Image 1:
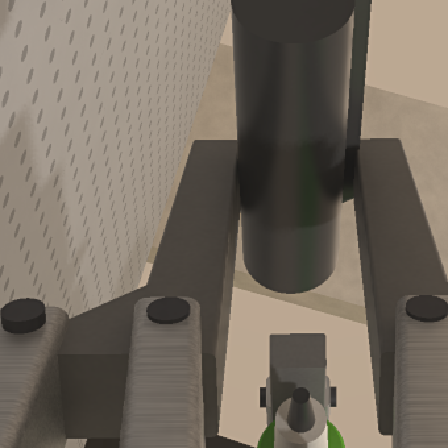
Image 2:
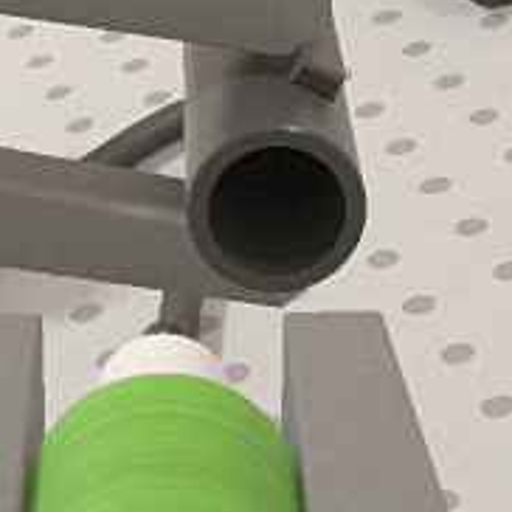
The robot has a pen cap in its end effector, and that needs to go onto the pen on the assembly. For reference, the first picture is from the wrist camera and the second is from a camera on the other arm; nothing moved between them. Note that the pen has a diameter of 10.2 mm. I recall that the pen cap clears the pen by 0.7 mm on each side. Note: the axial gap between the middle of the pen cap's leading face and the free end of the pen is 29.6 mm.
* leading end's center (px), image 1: (290, 253)
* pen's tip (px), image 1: (301, 395)
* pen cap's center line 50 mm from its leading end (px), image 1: (292, 30)
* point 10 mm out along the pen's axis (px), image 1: (301, 367)
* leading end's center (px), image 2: (276, 211)
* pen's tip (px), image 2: (162, 340)
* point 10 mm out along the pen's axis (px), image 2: (162, 286)
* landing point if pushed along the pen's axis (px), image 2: (295, 358)
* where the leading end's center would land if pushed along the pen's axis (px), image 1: (292, 345)

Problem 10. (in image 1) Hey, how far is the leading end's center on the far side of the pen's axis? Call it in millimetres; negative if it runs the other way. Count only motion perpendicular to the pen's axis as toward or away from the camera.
9.6

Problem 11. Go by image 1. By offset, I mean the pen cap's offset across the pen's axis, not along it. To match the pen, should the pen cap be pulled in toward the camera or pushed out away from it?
Pulled in

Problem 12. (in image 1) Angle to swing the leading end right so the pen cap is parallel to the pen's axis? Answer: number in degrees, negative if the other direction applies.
1

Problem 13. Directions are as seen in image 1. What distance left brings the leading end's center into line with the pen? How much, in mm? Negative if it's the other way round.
-1.5

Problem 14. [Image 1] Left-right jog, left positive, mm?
-1.5 mm

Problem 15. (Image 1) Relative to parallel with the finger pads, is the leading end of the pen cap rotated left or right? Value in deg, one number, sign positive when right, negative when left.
-1

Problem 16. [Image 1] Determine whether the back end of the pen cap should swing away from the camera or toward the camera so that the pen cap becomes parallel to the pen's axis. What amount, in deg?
0°
